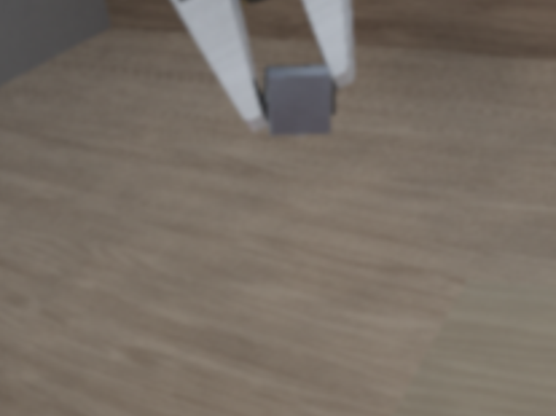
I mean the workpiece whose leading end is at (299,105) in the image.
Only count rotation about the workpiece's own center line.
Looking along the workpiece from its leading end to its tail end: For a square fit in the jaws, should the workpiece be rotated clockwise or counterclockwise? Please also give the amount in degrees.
counterclockwise, 26 deg
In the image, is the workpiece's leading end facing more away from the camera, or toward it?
toward
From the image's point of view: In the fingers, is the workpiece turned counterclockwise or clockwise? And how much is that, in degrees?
clockwise, 26 deg
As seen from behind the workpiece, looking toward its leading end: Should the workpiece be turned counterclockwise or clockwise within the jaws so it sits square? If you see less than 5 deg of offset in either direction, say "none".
clockwise
